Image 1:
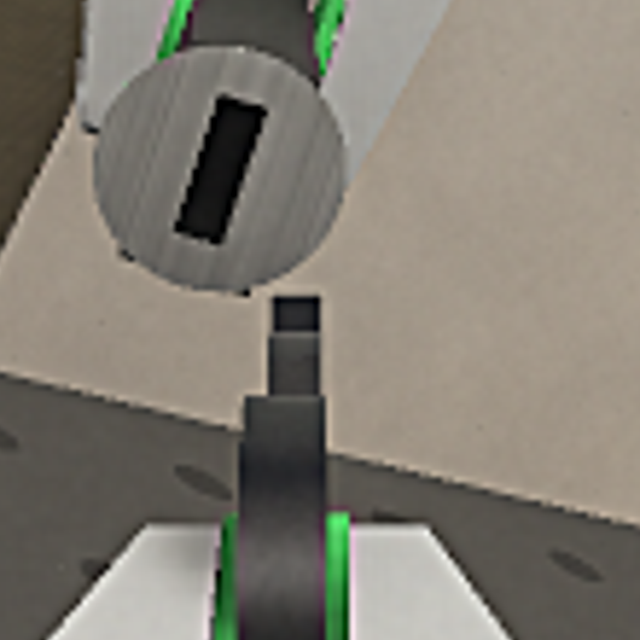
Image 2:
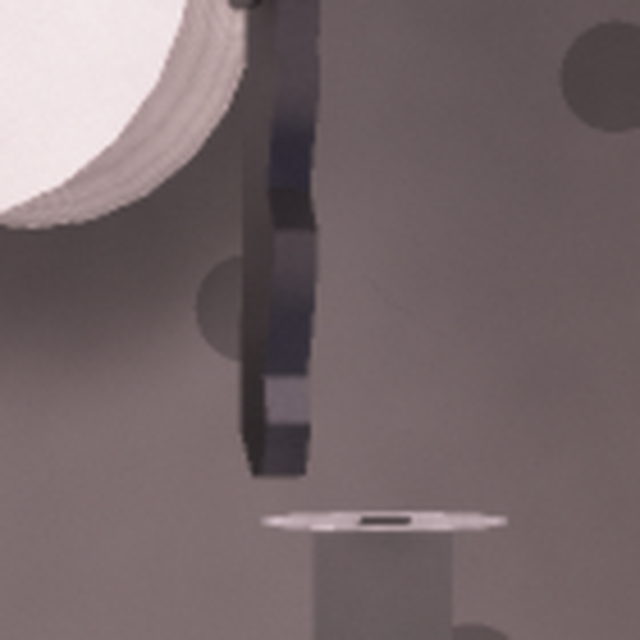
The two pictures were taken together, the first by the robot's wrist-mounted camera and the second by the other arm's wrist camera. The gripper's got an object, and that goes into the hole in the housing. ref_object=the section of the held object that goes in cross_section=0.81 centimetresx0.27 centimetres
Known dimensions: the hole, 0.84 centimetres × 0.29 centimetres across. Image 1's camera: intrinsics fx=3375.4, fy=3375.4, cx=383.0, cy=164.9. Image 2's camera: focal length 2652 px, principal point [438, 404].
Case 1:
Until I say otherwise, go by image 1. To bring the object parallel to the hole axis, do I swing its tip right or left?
left
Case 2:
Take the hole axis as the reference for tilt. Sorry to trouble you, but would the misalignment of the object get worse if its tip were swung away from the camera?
No
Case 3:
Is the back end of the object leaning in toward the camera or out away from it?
away
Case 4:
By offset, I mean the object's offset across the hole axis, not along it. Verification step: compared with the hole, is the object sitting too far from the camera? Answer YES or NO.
YES
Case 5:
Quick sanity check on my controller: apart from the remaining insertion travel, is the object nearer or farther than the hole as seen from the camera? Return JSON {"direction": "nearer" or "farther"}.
{"direction": "farther"}
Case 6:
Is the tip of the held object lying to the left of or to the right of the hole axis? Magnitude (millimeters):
right, 4 mm
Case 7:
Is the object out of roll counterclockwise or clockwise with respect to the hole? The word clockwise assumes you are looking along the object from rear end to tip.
counterclockwise
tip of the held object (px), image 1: [297, 314]
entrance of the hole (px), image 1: [220, 170]
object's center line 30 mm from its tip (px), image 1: [288, 552]
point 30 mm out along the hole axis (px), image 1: [219, 325]
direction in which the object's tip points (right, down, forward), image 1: [-0.01, -0.33, 0.94]
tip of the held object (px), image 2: [278, 476]
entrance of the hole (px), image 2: [385, 521]
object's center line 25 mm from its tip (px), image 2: [282, 59]
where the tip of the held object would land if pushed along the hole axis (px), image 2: [278, 514]
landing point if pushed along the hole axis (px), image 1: [296, 302]
